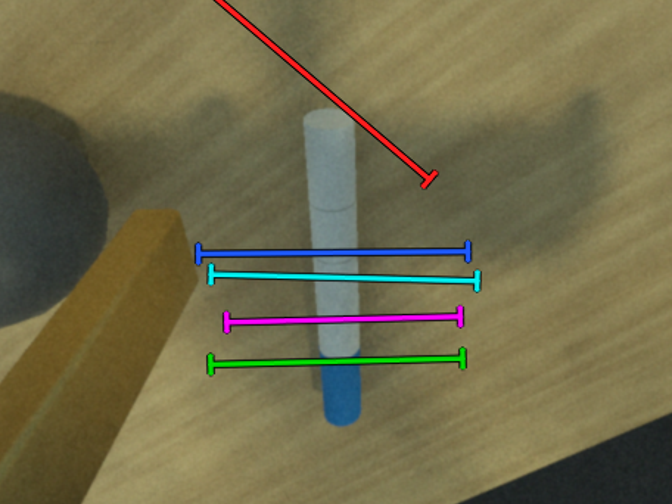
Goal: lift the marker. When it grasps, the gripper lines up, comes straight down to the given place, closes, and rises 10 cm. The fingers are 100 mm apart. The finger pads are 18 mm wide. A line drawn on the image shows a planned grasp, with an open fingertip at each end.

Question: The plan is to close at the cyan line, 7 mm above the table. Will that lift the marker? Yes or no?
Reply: Yes
